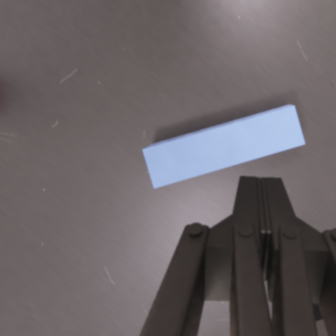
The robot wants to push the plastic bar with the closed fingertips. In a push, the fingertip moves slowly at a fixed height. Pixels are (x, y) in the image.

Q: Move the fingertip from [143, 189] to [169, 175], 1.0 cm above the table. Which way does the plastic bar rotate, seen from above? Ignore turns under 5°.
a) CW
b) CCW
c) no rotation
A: c

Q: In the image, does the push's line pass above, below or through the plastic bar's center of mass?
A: Through it

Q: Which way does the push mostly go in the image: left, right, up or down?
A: right
